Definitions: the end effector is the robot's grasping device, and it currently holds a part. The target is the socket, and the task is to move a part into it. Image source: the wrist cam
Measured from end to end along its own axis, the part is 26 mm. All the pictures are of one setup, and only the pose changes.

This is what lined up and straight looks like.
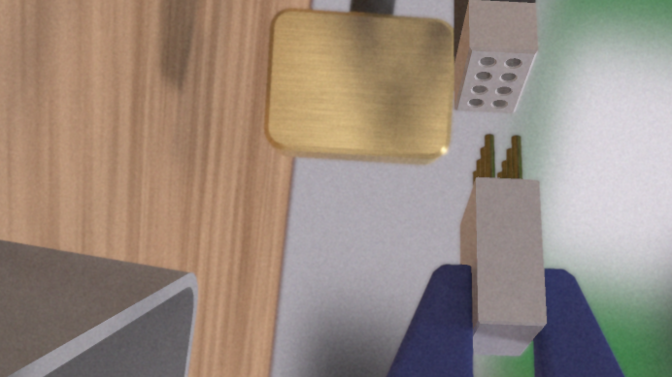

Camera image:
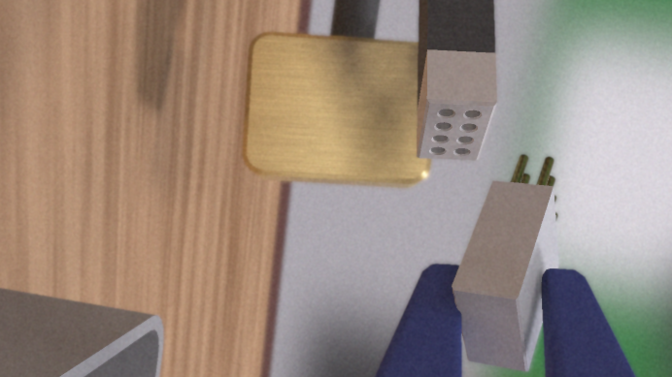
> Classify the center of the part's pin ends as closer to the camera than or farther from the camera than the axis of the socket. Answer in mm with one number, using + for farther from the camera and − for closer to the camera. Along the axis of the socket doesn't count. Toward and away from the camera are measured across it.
+6
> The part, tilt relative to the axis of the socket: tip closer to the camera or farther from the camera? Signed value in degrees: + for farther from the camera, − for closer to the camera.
+20
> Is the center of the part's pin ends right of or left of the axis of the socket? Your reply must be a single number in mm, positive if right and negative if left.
+12
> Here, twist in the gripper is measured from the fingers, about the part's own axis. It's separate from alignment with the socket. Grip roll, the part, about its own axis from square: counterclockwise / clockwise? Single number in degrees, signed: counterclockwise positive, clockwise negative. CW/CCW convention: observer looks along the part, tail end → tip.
+15

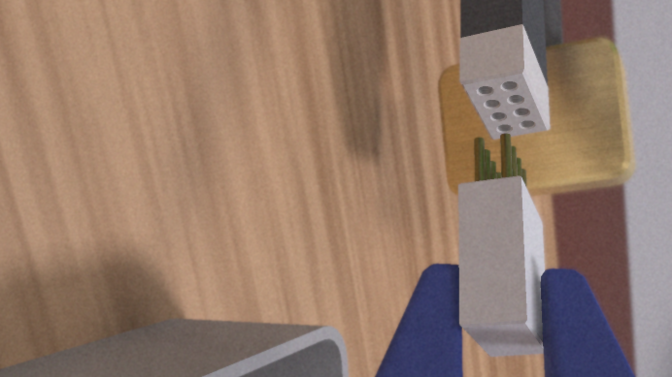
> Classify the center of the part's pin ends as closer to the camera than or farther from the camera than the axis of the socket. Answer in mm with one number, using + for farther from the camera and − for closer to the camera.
-5
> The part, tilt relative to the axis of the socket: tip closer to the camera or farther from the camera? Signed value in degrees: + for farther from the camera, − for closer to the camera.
-3
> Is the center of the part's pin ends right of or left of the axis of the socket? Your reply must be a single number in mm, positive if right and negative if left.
-1
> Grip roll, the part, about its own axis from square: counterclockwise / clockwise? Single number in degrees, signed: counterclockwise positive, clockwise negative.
+23

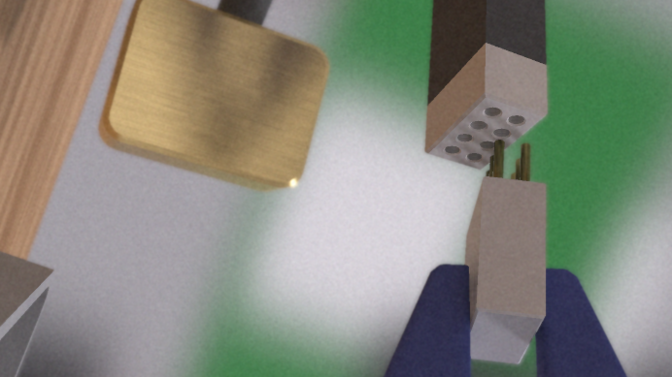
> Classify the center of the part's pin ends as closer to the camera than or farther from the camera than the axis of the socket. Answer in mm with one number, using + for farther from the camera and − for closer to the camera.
+7
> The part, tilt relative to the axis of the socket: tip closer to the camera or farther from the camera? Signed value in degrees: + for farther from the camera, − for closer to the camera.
+5
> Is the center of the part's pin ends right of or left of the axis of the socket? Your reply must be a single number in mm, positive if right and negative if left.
+3
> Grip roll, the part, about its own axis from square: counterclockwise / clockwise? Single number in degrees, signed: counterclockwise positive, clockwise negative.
0

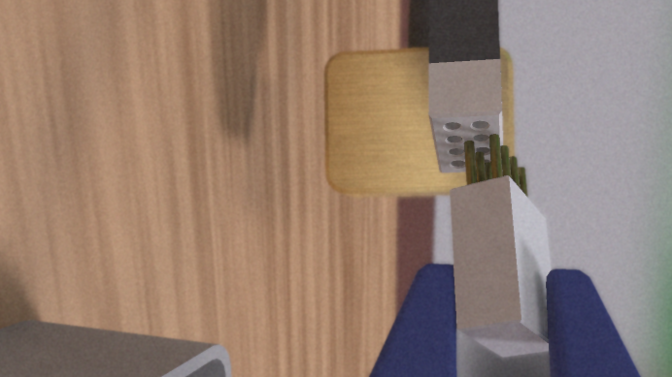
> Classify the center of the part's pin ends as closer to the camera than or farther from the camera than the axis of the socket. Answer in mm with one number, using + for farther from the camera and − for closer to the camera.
+3
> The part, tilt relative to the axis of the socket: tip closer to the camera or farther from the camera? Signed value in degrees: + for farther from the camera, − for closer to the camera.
0
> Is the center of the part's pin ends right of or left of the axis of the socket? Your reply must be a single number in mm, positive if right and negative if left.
+4
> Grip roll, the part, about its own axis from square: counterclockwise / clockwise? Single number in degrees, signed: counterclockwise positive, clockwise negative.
+30
